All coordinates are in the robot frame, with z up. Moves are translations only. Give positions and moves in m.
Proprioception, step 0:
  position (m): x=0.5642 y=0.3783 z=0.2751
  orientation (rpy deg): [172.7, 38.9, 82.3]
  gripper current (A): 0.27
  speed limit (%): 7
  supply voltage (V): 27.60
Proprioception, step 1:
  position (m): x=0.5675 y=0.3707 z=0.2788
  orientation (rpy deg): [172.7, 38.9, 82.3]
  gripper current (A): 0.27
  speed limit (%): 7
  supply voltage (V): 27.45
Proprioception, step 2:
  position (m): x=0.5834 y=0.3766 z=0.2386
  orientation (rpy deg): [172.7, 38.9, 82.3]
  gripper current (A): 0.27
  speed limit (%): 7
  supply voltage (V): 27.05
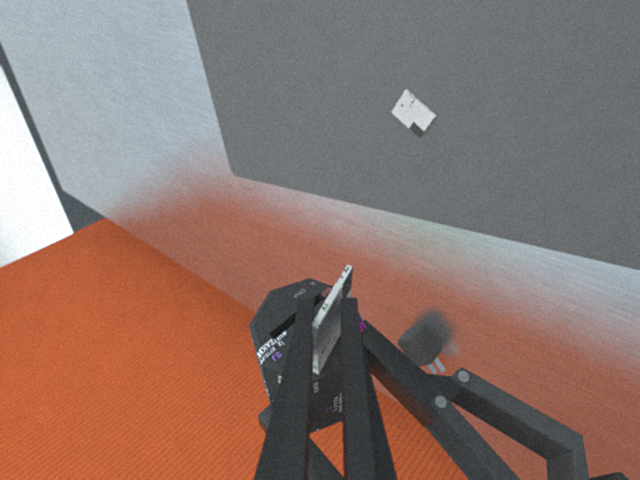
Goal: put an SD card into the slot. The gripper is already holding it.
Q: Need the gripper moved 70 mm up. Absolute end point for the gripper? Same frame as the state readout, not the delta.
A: x=0.5834 y=0.3766 z=0.3086

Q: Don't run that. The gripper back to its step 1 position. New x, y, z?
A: x=0.5675 y=0.3707 z=0.2788
